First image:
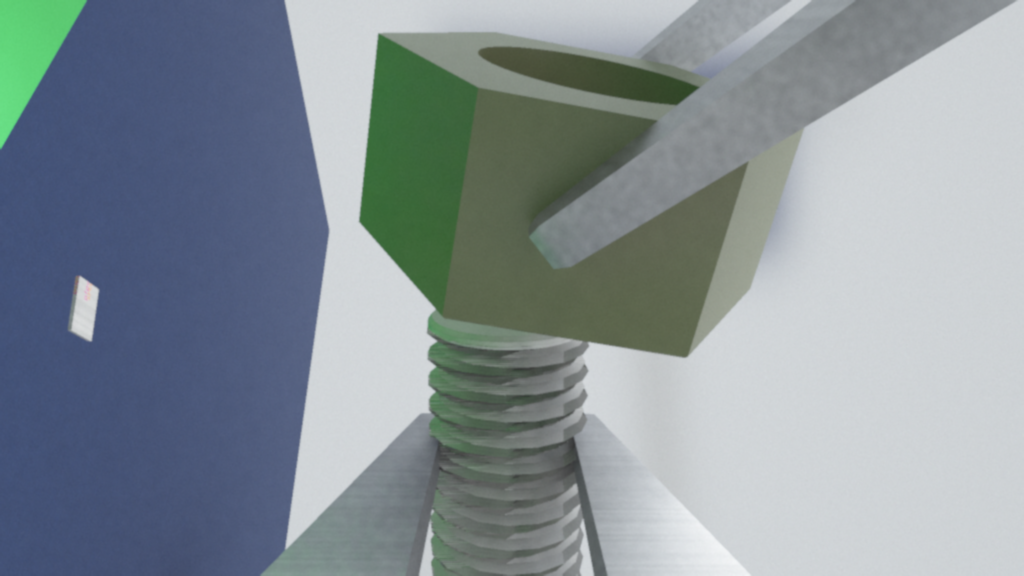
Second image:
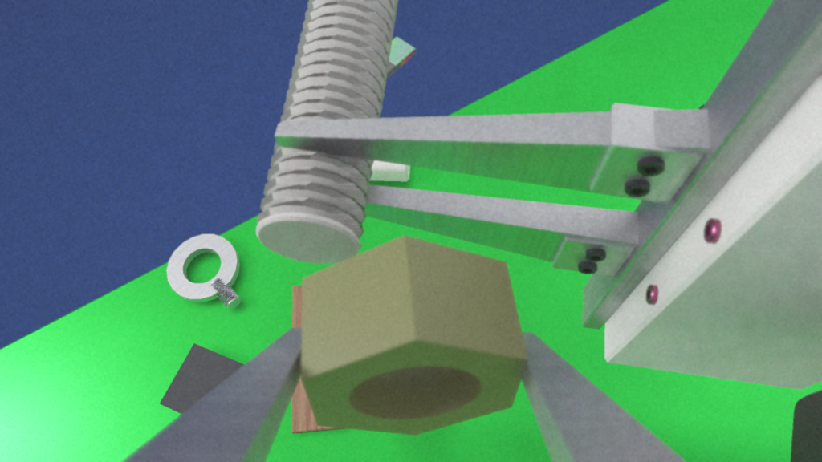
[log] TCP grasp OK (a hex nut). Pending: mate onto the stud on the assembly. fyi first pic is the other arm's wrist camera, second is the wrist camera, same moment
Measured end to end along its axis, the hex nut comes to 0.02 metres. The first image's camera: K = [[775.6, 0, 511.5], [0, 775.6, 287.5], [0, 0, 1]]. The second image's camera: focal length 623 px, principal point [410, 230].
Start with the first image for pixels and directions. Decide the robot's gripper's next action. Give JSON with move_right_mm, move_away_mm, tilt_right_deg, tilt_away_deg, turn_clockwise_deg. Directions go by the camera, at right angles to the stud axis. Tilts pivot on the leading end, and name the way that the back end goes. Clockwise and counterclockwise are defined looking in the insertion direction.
{"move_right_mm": -6.1, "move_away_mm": 23.0, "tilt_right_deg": -10, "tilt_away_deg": 11, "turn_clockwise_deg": 0}
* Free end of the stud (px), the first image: [507, 314]
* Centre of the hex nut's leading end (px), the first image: [557, 258]
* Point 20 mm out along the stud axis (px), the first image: [508, 174]
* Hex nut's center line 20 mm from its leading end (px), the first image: [596, 77]
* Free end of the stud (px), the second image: [307, 243]
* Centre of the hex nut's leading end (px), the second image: [405, 298]
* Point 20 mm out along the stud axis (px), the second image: [291, 330]
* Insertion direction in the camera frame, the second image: [0.10, -0.89, 0.45]
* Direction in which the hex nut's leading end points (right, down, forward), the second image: [-0.09, -0.80, 0.59]
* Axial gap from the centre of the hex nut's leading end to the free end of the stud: 12.8 mm
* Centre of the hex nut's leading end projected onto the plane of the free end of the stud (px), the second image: [412, 241]
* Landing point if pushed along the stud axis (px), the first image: [554, 367]
